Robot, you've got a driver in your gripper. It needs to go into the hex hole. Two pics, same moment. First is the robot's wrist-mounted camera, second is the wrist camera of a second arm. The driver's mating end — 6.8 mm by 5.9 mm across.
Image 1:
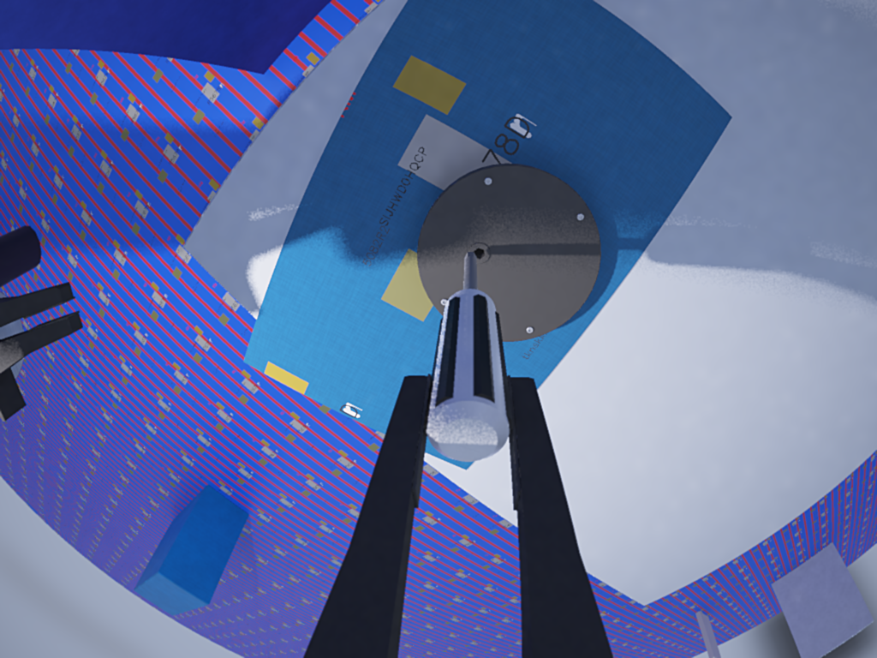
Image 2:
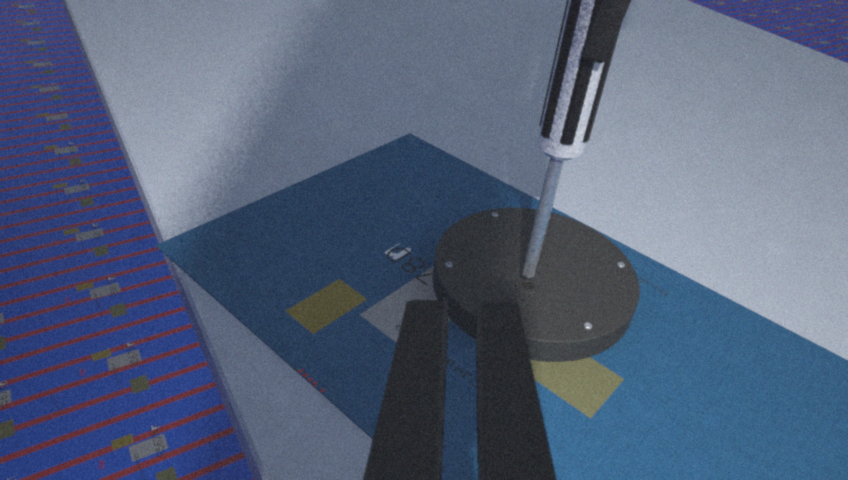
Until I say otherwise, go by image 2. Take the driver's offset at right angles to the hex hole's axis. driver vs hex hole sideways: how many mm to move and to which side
1.1 mm, right
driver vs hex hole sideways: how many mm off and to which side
1.1 mm, left
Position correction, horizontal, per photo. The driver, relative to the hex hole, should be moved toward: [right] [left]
Right
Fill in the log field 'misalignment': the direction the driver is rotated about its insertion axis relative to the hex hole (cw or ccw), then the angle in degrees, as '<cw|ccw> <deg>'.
ccw 19
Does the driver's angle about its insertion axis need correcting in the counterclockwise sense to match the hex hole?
No.
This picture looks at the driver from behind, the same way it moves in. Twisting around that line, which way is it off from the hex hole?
Counterclockwise.
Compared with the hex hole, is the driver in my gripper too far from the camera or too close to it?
It's too close to the camera.
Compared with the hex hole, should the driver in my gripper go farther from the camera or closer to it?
It should go farther from the camera.
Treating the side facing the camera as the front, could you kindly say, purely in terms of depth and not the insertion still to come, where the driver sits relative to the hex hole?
In front of it
